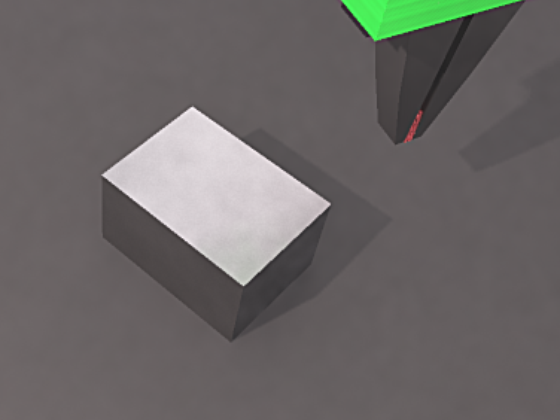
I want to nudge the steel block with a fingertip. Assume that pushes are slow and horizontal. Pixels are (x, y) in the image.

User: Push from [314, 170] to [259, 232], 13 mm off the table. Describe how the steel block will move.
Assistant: It slides, and turns clockwise by about 25° (seen from above).
